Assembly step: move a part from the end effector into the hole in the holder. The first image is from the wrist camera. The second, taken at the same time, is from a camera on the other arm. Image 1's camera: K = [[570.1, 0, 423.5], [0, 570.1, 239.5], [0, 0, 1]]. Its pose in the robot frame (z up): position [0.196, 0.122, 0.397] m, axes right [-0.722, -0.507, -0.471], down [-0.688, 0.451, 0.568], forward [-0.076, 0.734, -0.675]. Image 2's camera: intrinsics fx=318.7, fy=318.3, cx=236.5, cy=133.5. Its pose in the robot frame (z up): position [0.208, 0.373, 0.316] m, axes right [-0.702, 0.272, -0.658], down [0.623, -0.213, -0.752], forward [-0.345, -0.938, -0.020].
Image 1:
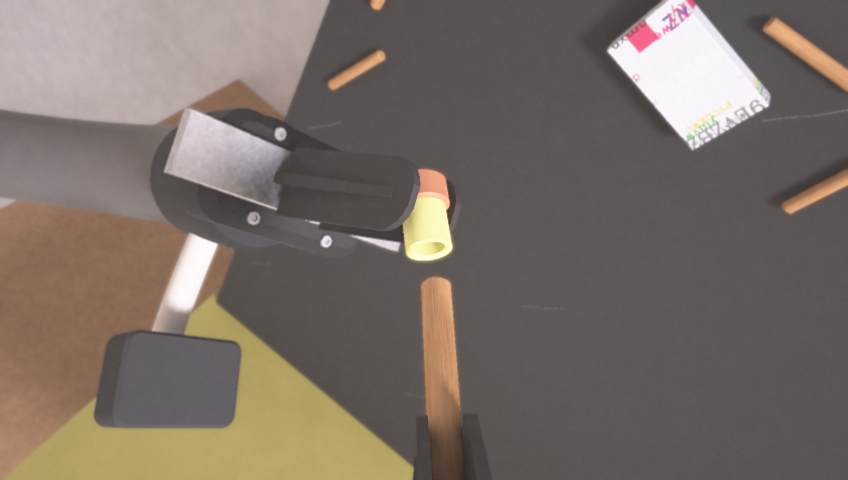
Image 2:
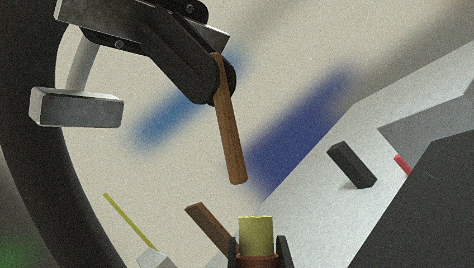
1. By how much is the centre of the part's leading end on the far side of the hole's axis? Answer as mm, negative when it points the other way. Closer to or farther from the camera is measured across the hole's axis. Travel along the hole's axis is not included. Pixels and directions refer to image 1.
-8.0

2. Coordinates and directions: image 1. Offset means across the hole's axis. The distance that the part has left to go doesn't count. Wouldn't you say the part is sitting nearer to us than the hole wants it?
Yes

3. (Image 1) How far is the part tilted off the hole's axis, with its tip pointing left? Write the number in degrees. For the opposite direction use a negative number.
-4

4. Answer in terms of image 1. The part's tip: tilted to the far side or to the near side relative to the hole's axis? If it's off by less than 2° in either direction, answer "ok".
Far side

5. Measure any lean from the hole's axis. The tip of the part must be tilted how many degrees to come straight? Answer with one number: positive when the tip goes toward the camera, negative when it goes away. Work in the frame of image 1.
+9°

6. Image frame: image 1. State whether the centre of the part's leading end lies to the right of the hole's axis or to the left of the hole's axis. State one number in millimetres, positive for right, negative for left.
0.5
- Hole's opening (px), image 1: (429, 249)
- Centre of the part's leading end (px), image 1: (435, 281)
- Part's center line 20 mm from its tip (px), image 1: (439, 348)
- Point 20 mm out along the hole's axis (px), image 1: (438, 313)
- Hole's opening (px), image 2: (255, 216)
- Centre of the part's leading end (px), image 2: (239, 183)
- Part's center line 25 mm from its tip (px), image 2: (228, 128)
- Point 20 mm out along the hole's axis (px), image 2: (253, 167)
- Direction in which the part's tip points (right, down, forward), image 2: [0.20, 0.95, -0.25]
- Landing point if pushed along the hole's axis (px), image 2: (240, 216)
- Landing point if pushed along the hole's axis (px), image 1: (429, 237)
